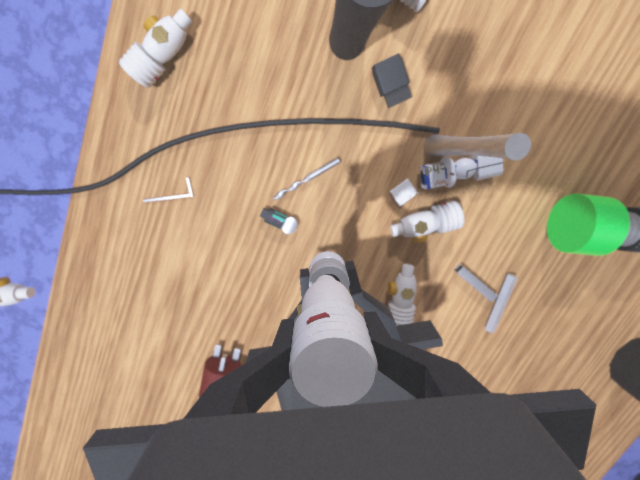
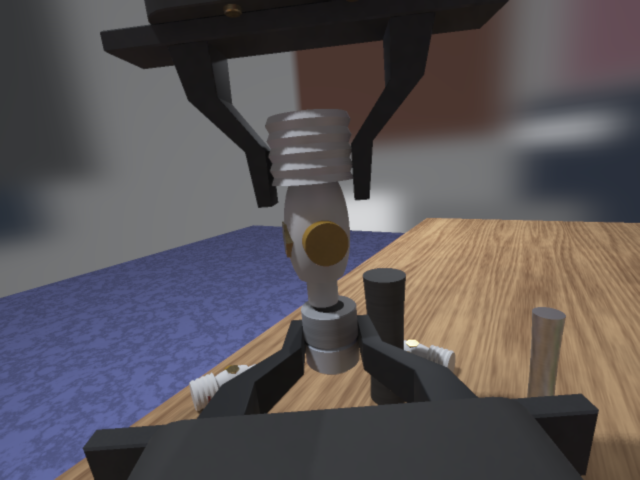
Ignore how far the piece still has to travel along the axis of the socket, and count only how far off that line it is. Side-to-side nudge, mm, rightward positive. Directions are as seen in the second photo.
1.7 mm

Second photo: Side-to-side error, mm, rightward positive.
-1.7 mm
